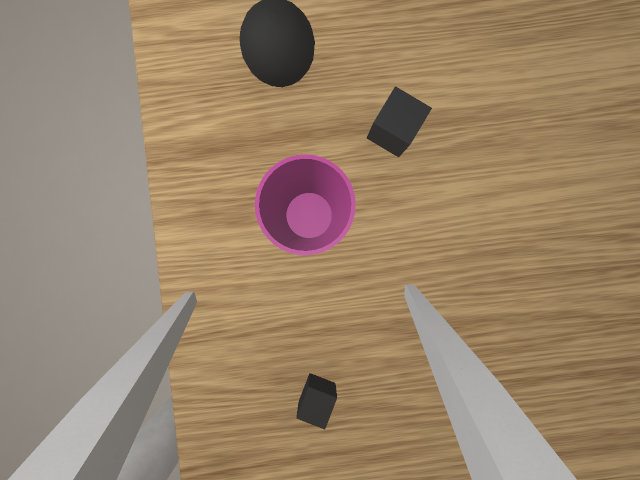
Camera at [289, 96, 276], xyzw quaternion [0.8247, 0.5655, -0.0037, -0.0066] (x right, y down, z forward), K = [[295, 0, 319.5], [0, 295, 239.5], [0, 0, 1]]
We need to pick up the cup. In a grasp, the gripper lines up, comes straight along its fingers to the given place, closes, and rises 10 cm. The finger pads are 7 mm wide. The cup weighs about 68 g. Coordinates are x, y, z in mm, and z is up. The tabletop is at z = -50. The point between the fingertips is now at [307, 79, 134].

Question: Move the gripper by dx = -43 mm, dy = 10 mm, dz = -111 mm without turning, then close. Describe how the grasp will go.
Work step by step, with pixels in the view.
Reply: Open fingertips: [243, 222] and [360, 218]
Their height above the table: 73 mm
Way in: clear.
The fingers overlap it by 23 mm from their tips.
Width at the pads: 72 mm
Once gripped, the pads press on it about 20° from head-on.
Weight: about 68 g
Center of mass: [307, 211]
The pads can hold that.
Answer: It's held firmly, and lifts cleanly.
